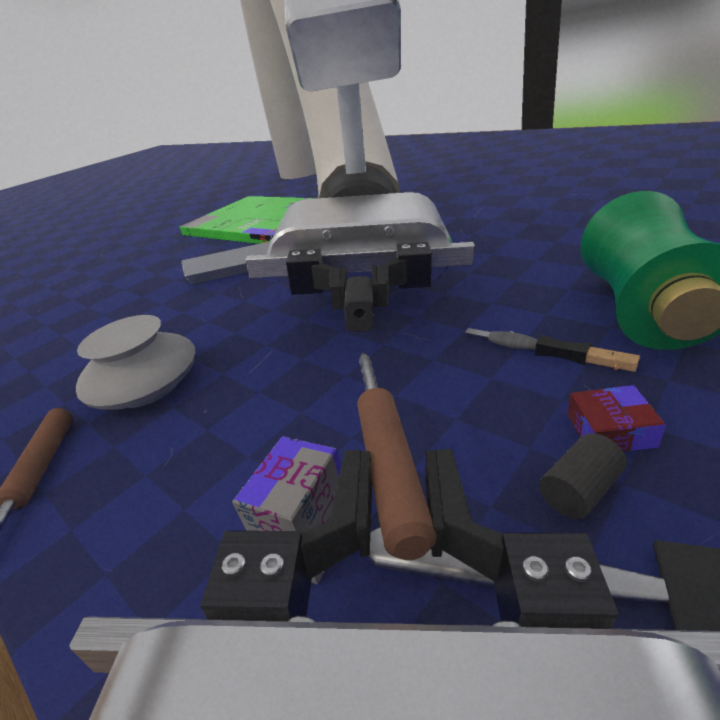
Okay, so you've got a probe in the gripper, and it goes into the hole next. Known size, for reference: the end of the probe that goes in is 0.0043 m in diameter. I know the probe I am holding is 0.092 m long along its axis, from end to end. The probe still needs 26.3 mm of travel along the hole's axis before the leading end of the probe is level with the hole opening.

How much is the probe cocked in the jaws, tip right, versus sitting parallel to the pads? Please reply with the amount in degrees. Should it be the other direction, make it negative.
-10

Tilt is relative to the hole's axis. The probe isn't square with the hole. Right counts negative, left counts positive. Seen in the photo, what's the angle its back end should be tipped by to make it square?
7°

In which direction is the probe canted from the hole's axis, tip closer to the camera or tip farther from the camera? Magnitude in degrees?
farther, 5°

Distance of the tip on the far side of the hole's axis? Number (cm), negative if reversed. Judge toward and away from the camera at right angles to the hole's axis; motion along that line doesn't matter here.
0.33

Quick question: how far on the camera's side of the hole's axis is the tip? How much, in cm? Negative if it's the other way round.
-0.33

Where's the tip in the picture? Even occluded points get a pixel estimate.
(362, 352)

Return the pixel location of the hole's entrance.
(359, 313)

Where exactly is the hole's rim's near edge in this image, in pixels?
(359, 309)

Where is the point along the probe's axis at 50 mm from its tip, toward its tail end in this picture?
(382, 430)

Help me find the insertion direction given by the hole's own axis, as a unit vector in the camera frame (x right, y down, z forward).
[0.00, -0.56, 0.83]

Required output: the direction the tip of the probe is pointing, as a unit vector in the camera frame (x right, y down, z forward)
[-0.11, -0.49, 0.87]

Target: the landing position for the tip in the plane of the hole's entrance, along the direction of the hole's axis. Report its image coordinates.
(362, 320)
